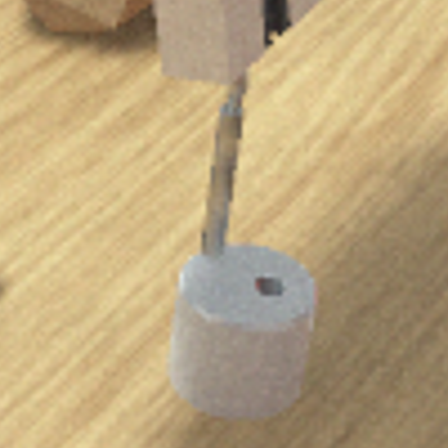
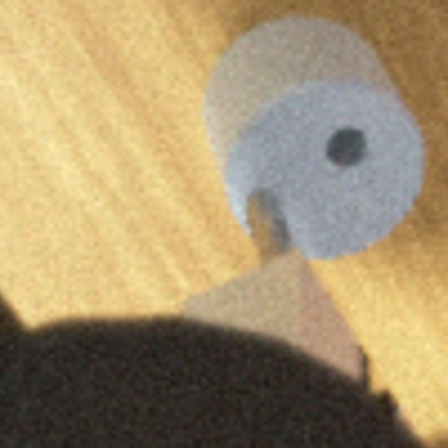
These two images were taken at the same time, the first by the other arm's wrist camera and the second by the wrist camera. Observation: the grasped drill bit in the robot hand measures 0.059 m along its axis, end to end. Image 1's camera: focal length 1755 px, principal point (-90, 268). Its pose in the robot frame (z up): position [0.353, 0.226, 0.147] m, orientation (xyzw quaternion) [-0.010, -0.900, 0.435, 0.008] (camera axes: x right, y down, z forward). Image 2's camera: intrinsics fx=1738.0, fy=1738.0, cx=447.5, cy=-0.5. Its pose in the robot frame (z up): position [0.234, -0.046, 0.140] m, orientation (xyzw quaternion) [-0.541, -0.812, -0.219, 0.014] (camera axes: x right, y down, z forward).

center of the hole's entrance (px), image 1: (270, 286)
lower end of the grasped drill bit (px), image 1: (212, 252)
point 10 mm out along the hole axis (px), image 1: (279, 234)
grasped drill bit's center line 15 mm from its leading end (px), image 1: (223, 172)
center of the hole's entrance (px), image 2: (347, 148)
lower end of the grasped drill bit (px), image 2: (261, 204)
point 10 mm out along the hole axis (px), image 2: (368, 190)
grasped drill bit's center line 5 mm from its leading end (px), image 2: (268, 225)
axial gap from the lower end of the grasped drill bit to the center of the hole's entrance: 1 mm
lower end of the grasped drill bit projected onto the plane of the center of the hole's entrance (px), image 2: (258, 197)
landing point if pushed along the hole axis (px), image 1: (210, 260)
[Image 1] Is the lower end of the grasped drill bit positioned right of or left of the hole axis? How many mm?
10 mm left
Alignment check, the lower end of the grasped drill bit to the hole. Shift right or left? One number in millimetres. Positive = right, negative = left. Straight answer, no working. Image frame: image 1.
10
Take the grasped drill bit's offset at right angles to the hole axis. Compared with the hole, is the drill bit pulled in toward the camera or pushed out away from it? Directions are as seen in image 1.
Pushed out
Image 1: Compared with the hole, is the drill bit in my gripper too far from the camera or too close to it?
It's too far from the camera.
